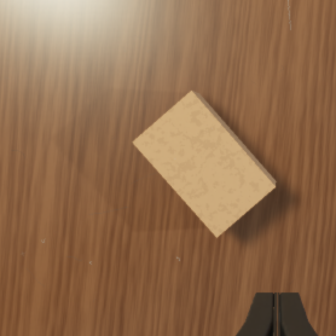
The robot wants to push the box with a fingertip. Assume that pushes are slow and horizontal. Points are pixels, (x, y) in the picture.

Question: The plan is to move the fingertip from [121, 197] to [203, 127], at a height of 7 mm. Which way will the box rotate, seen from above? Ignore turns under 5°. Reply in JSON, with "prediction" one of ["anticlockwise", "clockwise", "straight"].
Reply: {"prediction": "clockwise"}
